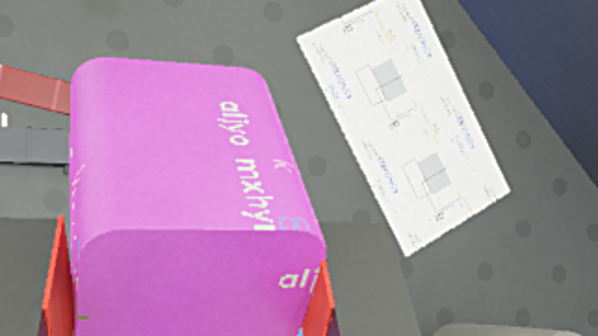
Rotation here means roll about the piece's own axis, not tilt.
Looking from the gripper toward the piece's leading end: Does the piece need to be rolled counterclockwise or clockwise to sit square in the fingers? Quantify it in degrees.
6° counterclockwise

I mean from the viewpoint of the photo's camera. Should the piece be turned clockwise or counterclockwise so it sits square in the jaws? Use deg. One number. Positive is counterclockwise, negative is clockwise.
6

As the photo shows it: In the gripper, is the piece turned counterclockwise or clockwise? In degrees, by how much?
6° clockwise

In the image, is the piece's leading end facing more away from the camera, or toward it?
away

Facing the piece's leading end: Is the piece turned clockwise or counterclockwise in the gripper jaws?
counterclockwise
